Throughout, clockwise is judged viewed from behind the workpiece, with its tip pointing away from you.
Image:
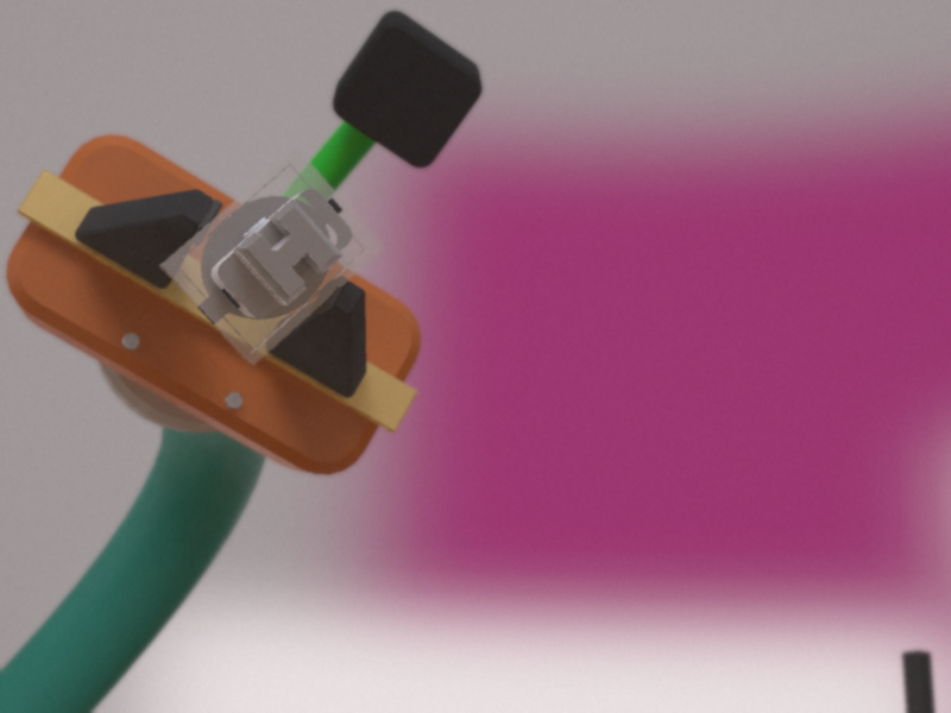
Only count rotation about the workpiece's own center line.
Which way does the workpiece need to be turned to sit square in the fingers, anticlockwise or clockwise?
clockwise
